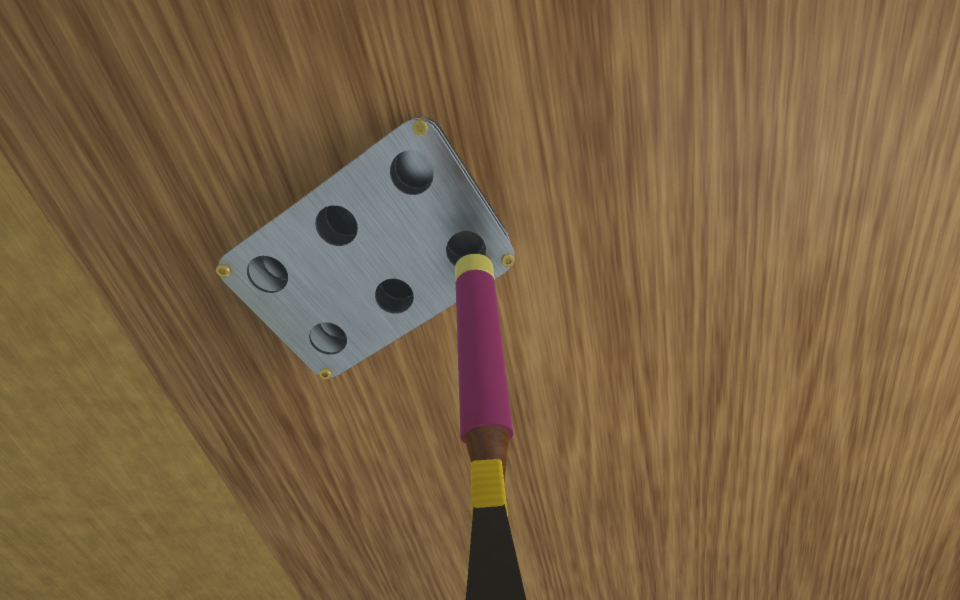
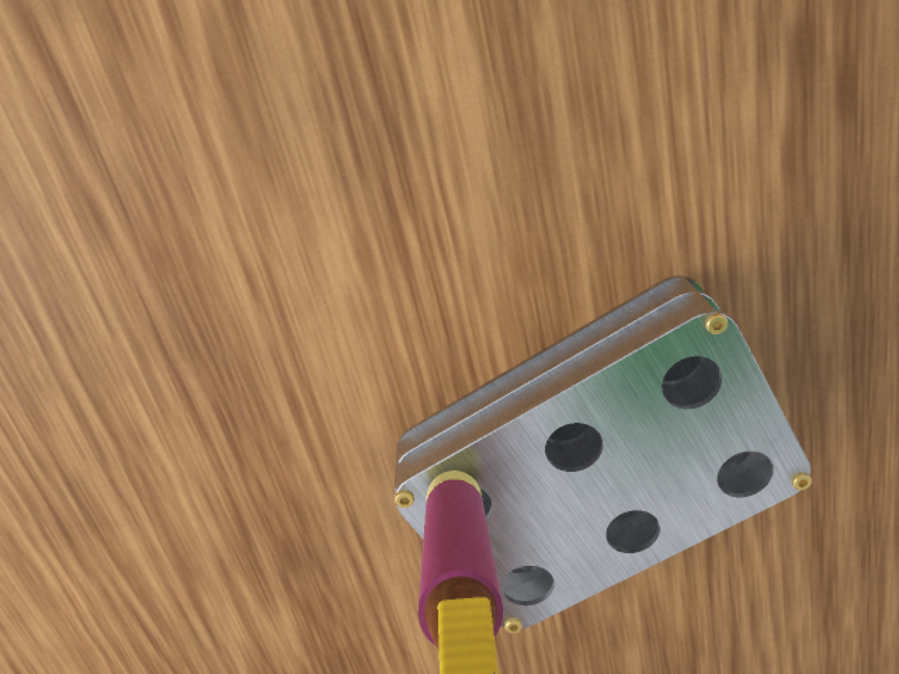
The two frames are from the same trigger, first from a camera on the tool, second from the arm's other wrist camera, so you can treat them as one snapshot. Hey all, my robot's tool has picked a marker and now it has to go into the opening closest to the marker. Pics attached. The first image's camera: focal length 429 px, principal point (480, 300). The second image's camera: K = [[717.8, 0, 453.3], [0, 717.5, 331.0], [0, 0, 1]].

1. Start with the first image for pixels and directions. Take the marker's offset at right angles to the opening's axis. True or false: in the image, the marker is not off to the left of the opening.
True
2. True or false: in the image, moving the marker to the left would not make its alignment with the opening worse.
True
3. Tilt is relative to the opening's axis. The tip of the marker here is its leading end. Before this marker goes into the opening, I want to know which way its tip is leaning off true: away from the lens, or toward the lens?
Toward the lens
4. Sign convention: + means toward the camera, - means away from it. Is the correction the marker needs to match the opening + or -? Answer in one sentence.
The correction is +.
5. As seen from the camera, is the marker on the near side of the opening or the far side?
far
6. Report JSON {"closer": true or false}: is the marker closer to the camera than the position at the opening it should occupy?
{"closer": false}
